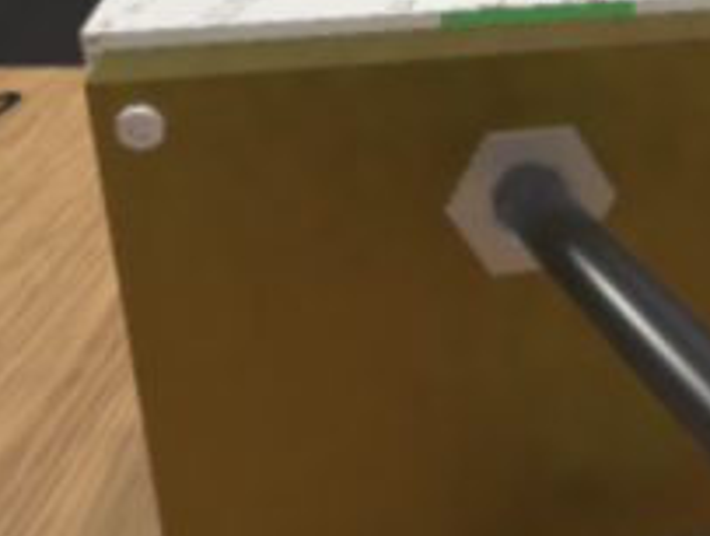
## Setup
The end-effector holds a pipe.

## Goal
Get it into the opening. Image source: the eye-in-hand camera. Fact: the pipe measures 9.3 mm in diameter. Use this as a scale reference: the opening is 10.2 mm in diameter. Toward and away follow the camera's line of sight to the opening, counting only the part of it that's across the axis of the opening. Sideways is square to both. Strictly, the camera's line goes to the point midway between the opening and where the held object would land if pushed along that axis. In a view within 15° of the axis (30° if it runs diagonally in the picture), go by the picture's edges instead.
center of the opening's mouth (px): (533, 203)
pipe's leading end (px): (545, 218)
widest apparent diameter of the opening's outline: 78 px
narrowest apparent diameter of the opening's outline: 69 px
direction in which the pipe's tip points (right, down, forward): [-0.45, -0.37, 0.81]
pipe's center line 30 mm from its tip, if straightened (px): (607, 341)
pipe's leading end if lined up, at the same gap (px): (537, 211)
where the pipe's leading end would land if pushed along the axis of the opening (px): (541, 210)
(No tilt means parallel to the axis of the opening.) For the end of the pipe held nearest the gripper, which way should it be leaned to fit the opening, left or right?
left
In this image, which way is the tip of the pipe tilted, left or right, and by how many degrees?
Left, 10.4 degrees
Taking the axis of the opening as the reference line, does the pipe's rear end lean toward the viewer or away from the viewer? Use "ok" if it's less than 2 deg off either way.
away
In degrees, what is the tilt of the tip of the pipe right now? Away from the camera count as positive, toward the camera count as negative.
-8.1°
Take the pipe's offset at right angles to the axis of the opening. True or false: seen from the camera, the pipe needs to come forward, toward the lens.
True
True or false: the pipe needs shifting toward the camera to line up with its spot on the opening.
True
